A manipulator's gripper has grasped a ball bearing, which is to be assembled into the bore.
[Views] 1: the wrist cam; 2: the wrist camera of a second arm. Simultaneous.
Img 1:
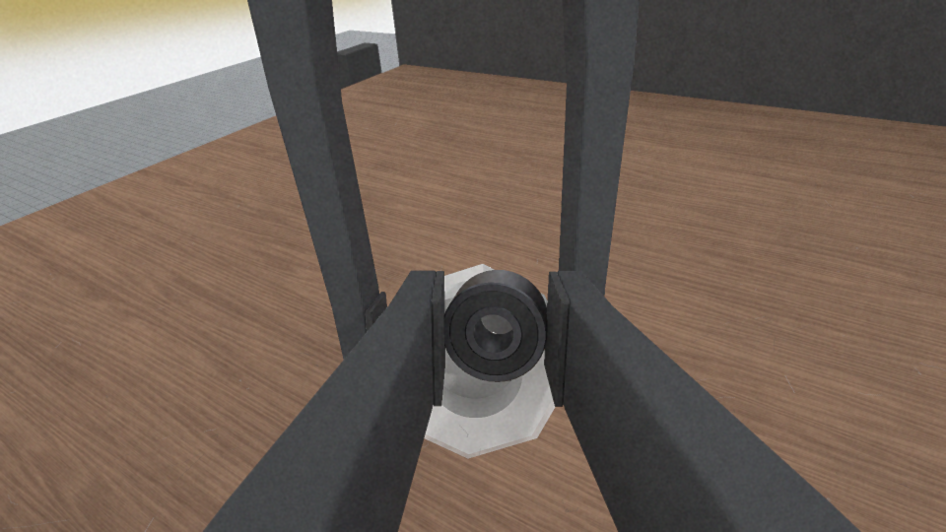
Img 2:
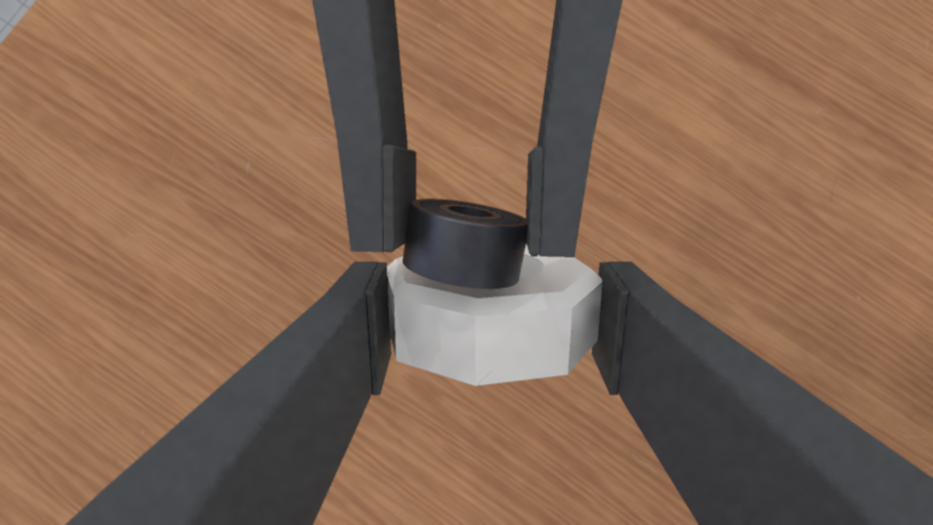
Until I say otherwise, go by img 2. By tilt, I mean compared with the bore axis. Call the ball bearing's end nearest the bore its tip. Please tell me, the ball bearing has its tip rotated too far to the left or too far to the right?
Too far to the left.
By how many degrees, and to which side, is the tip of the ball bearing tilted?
9.1° to the left
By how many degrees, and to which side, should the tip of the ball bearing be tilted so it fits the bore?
9.1° to the right
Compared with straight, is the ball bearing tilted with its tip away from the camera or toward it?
It's tilted with its tip toward the camera.
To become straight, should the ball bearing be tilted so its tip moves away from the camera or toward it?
It should be tilted so its tip moves away from the camera.
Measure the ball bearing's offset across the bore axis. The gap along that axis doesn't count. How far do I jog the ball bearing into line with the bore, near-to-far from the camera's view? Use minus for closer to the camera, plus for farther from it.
+15 mm
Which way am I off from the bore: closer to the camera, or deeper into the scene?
Closer to the camera.
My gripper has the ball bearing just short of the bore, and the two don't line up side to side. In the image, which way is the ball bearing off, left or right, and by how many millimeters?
Left, 6 mm
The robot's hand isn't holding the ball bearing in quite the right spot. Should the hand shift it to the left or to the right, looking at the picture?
It should shift it to the right.
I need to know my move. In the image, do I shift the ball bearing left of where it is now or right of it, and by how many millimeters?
Right of it, 6 mm
